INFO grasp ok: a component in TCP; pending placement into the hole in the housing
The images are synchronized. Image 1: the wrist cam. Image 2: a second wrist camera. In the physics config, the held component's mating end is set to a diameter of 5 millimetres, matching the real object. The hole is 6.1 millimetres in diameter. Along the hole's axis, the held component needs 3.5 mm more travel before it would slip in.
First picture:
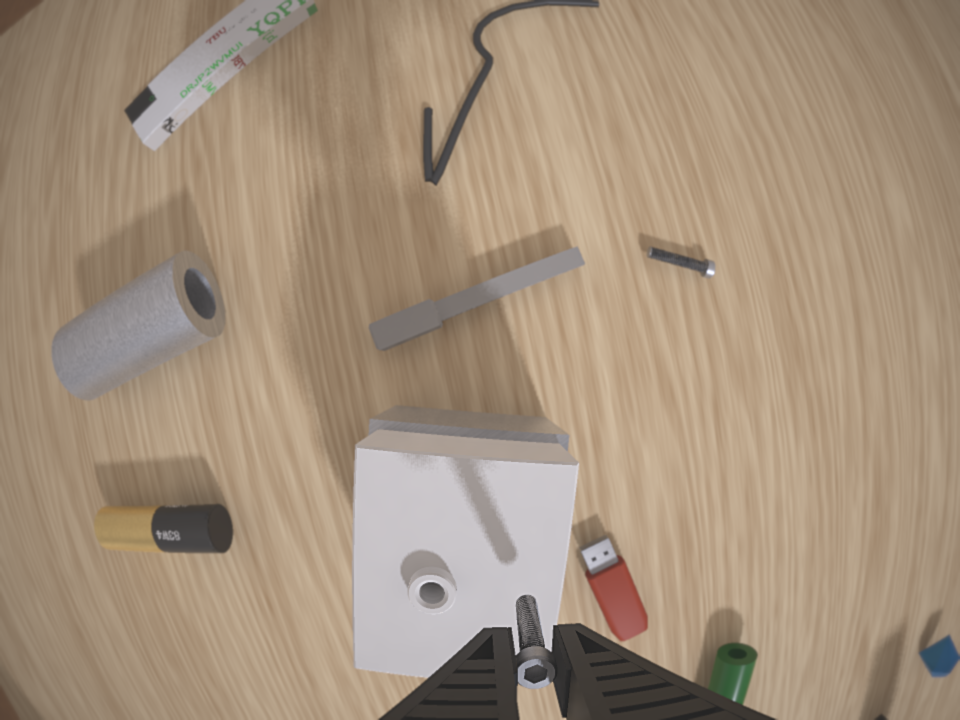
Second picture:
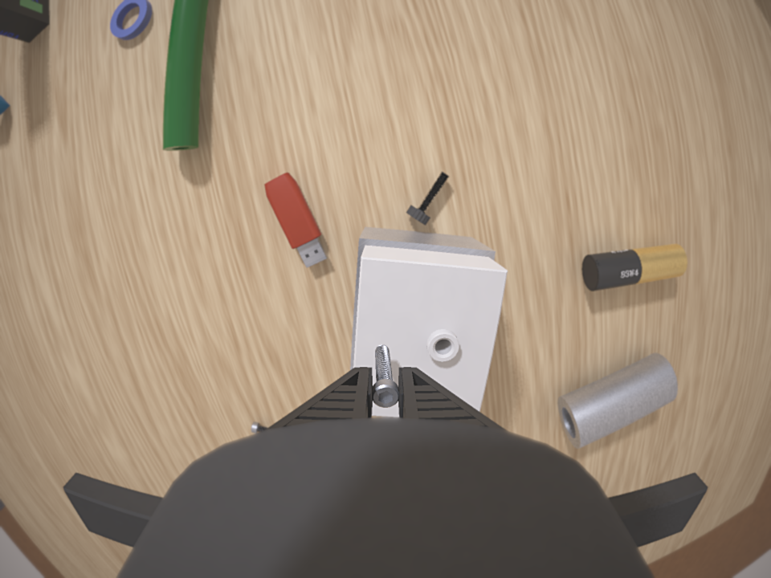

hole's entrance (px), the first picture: [431, 594]
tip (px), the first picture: [526, 603]
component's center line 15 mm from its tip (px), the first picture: [530, 635]
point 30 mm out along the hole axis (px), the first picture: [417, 669]
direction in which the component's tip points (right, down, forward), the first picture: [0.03, 0.05, 1.00]
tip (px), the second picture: [382, 350]
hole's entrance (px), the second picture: [443, 347]
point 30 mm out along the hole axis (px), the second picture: [458, 390]
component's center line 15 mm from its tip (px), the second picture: [383, 372]
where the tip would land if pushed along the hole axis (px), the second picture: [382, 346]
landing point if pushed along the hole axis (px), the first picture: [524, 596]
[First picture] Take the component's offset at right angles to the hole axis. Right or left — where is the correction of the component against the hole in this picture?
Left
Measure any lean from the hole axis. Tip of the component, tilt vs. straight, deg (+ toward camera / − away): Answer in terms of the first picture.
-2°
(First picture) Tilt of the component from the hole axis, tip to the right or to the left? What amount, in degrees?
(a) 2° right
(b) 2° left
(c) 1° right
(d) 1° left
a
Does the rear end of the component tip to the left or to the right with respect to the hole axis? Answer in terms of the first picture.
left
